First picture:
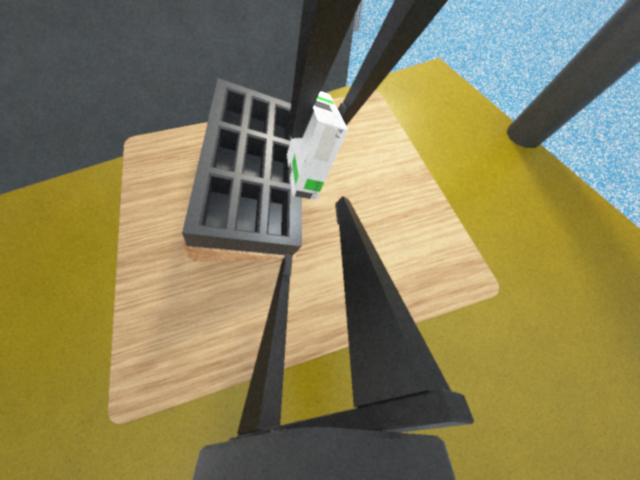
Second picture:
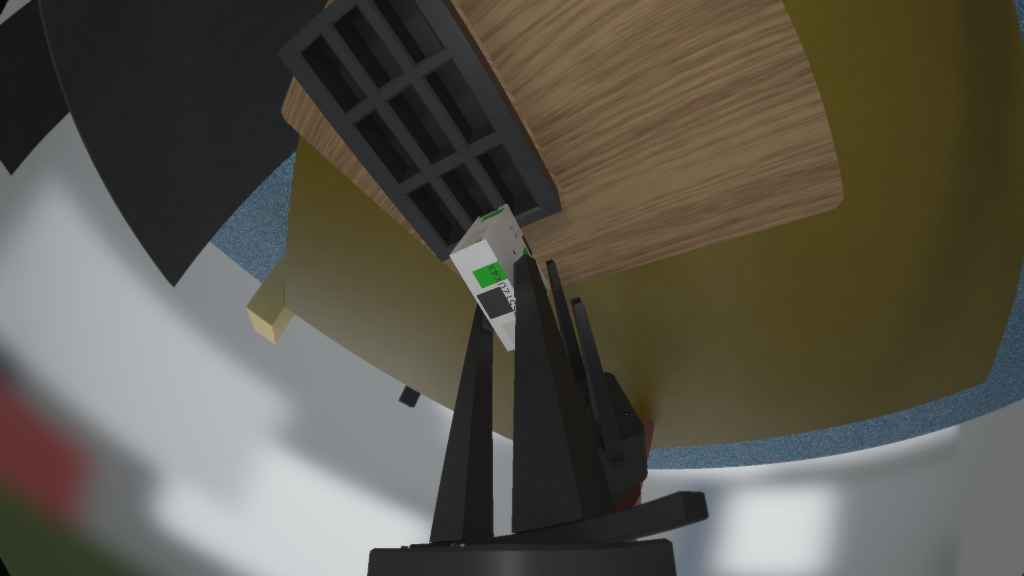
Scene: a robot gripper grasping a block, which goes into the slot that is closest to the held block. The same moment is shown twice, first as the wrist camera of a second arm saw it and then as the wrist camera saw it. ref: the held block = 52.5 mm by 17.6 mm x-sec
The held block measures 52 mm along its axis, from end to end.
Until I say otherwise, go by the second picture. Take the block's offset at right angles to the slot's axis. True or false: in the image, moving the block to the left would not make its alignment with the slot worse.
True

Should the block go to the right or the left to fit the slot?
It should go to the left.

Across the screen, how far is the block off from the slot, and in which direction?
4 mm to the right

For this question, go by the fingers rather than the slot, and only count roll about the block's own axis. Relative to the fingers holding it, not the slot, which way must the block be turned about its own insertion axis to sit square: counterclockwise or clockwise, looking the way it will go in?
Counterclockwise

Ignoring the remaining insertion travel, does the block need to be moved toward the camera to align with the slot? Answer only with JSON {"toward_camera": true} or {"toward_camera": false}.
{"toward_camera": true}

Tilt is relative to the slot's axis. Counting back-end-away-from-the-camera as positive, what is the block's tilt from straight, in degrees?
-15 degrees

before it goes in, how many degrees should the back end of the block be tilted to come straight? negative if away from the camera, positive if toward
-15°

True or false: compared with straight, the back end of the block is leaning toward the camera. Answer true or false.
true

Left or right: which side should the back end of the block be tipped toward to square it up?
Right

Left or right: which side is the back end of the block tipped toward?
Left
